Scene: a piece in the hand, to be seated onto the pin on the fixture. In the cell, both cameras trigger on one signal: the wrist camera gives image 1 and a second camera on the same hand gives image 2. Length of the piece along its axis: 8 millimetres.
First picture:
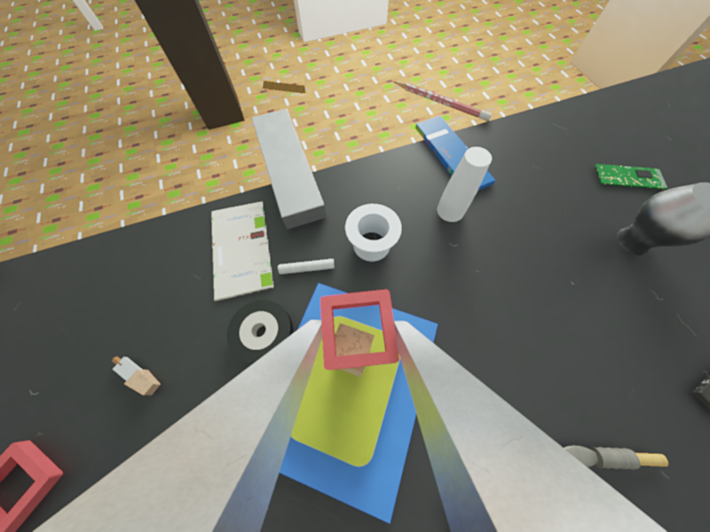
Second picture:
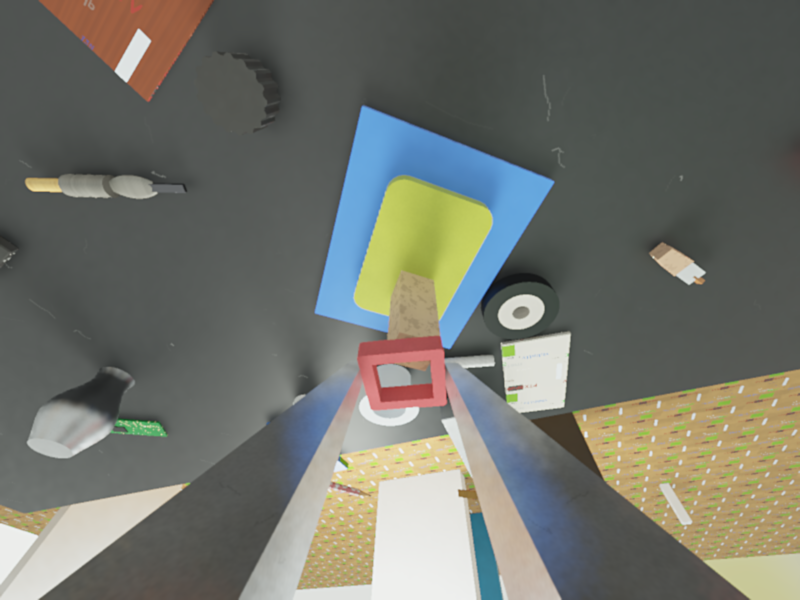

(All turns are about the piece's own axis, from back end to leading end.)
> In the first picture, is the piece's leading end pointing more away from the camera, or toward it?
away

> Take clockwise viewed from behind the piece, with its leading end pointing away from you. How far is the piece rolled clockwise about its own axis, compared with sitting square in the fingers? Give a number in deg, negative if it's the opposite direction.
-7

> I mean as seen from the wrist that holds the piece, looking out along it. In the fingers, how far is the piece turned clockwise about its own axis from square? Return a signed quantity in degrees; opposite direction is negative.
-7

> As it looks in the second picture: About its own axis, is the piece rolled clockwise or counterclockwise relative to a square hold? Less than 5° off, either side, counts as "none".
counterclockwise
